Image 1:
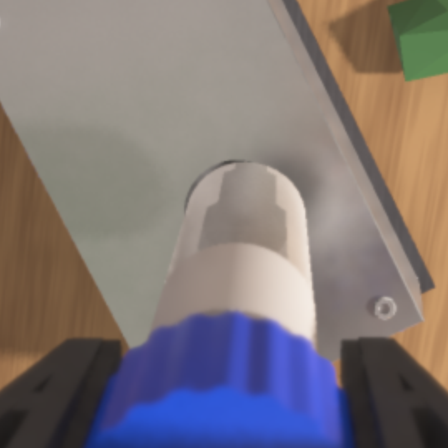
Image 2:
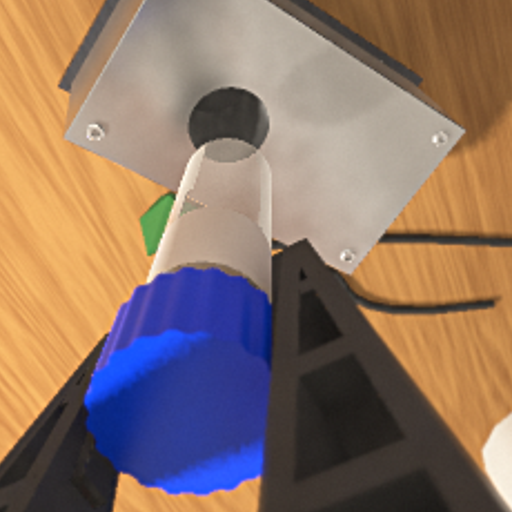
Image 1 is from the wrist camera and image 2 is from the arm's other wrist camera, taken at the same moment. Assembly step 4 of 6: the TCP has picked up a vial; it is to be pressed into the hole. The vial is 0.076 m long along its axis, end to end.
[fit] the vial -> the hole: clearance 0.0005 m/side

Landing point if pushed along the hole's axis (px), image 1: [263, 204]
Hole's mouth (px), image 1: [237, 214]
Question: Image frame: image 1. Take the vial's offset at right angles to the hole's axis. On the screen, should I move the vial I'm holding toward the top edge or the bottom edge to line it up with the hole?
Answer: bottom
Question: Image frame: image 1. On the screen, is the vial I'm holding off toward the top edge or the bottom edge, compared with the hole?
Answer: top
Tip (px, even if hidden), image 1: [246, 217]
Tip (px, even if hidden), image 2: [228, 177]
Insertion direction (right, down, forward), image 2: [-0.20, -0.46, 0.86]
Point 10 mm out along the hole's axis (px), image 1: [228, 221]
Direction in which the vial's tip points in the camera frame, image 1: [-0.04, -0.35, 0.94]
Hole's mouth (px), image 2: [229, 126]
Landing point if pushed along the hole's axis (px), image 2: [216, 141]
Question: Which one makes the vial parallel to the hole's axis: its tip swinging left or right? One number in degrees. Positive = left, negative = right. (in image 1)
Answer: -7.1
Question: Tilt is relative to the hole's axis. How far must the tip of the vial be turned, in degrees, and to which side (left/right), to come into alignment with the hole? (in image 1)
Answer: 7.1 degrees, right
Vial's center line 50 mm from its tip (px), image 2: [208, 297]
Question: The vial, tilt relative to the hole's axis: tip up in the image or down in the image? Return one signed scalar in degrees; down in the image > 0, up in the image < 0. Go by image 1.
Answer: -11.8
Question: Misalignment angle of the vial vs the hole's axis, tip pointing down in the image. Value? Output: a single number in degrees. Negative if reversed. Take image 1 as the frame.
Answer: -11.8
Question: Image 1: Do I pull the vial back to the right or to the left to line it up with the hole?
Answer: left
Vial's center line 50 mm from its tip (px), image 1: [232, 364]
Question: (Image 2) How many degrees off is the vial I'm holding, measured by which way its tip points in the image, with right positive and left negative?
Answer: 9.6°
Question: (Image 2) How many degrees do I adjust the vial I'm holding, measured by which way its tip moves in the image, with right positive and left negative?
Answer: -9.6°
